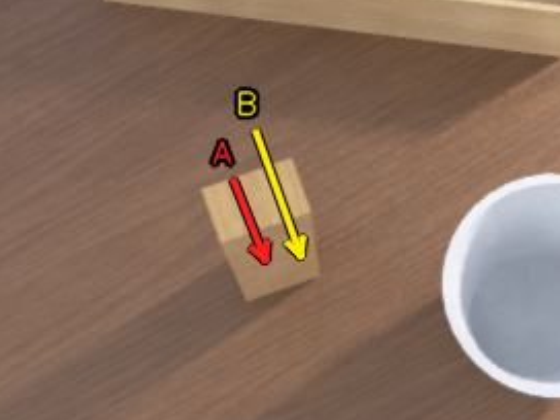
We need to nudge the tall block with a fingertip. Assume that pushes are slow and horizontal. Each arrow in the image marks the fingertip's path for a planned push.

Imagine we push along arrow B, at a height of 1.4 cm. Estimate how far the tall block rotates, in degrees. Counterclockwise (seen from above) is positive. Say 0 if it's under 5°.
-45

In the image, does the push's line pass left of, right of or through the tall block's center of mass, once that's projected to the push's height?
Right of it

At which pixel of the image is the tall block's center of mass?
(266, 237)

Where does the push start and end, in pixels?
From (255, 131) to (300, 255)
